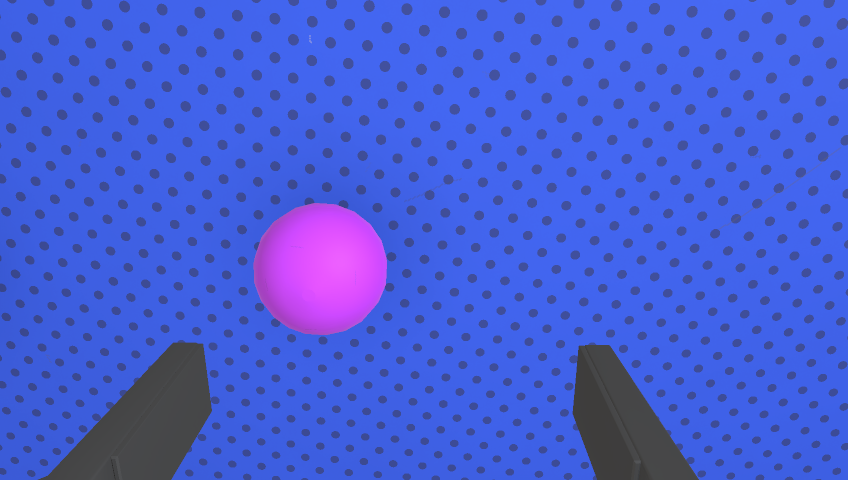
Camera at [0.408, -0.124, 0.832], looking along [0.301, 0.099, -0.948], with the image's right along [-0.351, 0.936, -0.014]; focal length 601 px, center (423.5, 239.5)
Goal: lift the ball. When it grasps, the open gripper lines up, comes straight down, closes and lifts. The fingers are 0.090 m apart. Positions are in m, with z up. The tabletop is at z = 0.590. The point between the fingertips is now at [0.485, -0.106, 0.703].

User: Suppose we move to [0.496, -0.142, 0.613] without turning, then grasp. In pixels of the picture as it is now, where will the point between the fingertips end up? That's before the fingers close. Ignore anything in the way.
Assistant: [308, 247]

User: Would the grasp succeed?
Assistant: Yes.

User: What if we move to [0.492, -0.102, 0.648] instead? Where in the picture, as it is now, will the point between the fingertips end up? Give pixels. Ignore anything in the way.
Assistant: [405, 312]

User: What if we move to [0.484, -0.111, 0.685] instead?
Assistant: [379, 337]

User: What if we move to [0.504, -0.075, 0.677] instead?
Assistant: [473, 418]

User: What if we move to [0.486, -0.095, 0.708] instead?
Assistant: [428, 410]

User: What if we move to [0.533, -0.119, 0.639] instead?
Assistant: [326, 381]

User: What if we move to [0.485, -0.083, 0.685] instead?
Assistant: [473, 370]

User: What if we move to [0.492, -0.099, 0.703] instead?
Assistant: [408, 412]
